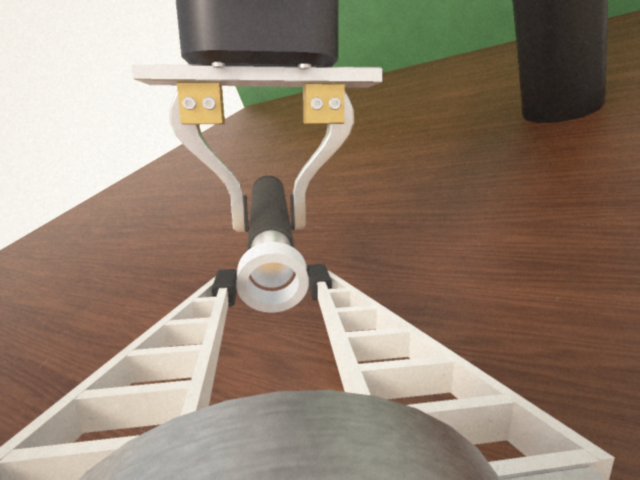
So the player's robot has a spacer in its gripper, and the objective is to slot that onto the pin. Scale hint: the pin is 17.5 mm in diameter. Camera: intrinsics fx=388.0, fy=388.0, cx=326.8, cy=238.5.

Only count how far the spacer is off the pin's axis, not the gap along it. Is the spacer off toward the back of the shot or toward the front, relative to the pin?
Toward the front

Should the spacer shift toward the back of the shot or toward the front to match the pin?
Toward the back

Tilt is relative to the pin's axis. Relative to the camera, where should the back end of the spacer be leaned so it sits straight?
Toward the camera

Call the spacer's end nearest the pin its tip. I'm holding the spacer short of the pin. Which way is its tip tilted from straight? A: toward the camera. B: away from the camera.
A
